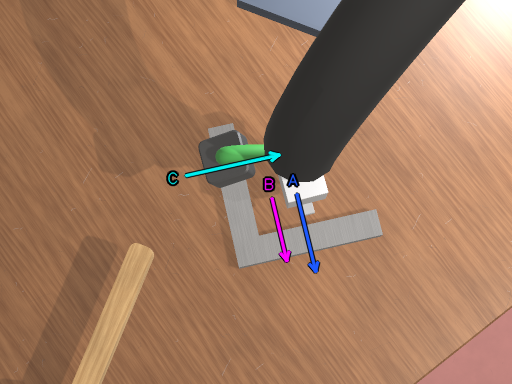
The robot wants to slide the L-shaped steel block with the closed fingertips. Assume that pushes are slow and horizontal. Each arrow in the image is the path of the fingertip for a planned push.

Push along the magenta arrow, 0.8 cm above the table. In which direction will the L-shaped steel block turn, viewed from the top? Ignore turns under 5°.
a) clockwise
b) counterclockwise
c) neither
c
